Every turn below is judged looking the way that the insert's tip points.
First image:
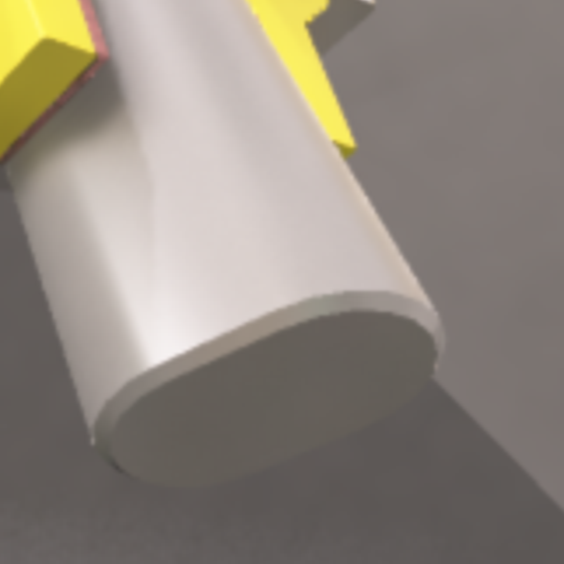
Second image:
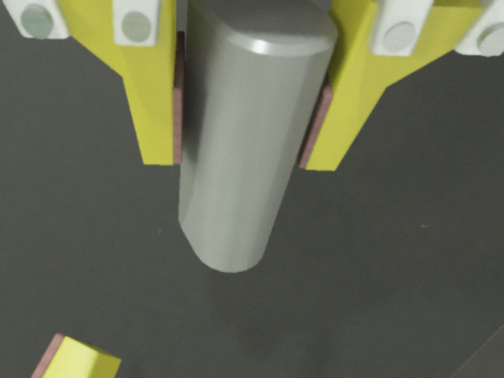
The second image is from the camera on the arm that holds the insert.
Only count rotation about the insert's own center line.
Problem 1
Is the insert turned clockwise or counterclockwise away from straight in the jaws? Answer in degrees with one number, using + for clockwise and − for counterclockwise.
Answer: -26
